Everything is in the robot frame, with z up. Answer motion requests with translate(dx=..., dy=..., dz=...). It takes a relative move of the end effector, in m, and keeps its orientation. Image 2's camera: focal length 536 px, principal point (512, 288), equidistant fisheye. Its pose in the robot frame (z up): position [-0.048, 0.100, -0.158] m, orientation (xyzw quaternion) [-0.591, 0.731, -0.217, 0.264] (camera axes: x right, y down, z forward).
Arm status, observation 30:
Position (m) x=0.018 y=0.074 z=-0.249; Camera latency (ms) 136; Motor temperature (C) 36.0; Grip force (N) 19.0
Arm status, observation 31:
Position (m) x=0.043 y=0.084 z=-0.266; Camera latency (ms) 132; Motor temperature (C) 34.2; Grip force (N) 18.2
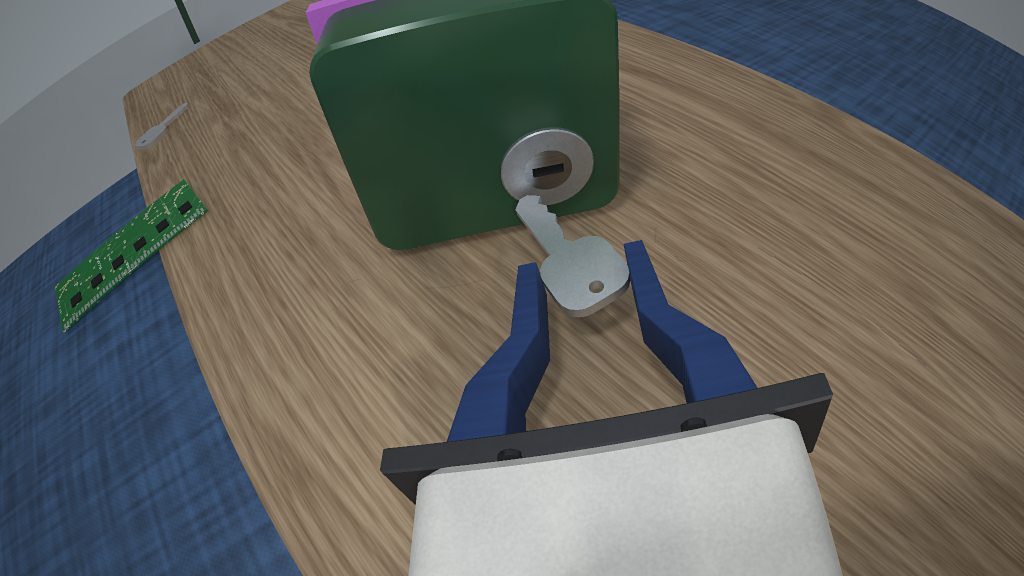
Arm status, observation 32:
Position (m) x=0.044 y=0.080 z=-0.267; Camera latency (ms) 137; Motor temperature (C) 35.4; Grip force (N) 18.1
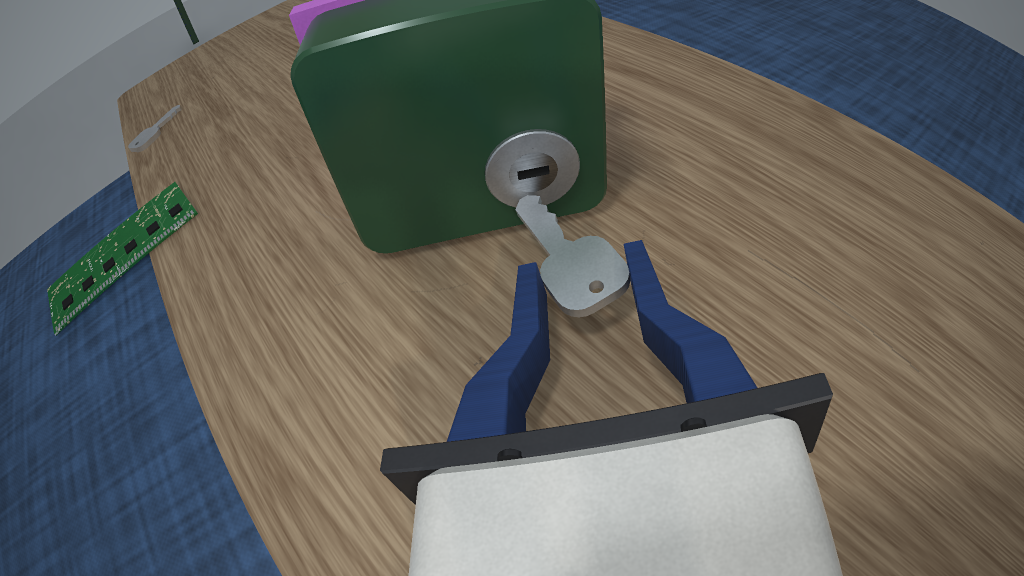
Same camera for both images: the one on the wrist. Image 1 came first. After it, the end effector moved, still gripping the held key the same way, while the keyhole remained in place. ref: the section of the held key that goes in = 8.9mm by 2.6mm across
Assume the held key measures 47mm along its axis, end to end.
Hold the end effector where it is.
translate(dx=0.000, dy=0.000, dz=0.000)

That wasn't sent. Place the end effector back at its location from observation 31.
translate(dx=-0.001, dy=0.004, dz=0.001)

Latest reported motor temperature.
35.4 C
